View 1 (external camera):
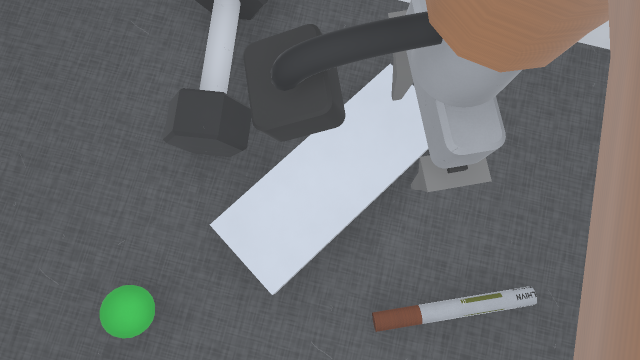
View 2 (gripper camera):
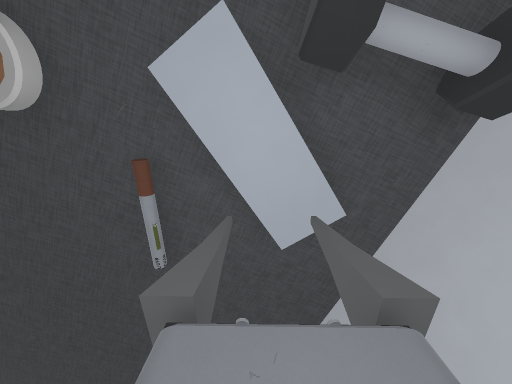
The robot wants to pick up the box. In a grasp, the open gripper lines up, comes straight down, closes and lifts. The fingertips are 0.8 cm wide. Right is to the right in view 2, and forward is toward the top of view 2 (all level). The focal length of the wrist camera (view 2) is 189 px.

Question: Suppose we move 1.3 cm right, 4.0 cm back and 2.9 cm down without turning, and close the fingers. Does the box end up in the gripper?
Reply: No

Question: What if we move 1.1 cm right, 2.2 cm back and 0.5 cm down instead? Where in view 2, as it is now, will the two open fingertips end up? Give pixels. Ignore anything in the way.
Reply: (244, 236) and (318, 236)
